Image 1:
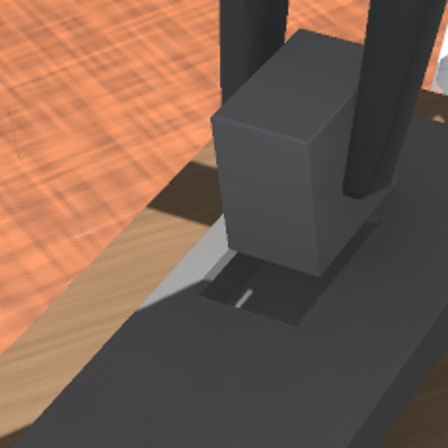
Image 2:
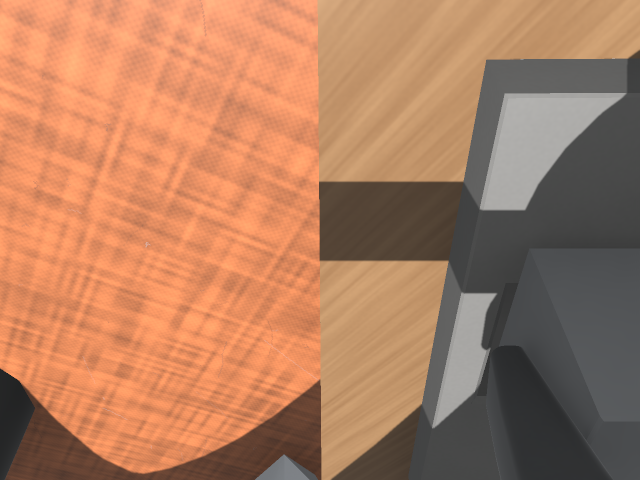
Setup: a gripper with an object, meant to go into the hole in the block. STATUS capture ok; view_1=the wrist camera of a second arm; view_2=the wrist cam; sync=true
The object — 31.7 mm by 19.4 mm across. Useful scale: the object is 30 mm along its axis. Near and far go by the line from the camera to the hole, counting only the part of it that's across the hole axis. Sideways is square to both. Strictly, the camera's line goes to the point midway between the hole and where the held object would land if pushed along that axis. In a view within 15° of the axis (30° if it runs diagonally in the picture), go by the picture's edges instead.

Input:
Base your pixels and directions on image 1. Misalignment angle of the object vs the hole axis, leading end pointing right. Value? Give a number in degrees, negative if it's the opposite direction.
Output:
0
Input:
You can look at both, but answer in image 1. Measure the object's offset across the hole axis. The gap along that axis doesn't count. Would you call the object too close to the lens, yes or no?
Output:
No
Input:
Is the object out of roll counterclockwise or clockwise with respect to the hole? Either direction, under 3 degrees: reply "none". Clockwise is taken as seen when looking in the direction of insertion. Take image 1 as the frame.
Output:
none
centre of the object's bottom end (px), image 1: (314, 216)
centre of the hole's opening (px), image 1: (289, 253)
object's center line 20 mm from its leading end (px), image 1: (307, 129)
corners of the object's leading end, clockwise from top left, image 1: (311, 160), (394, 184), (318, 276), (232, 249)
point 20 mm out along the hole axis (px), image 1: (280, 167)
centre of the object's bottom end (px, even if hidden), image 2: (563, 316)
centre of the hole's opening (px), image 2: (547, 349)
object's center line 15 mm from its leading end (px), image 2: (595, 389)
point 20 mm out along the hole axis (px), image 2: (585, 449)
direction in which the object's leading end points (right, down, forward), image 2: [0.00, -0.65, 0.76]
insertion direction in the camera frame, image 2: [0.00, -0.65, 0.76]
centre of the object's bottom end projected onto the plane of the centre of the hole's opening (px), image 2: (561, 310)
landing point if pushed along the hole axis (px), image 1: (315, 221)
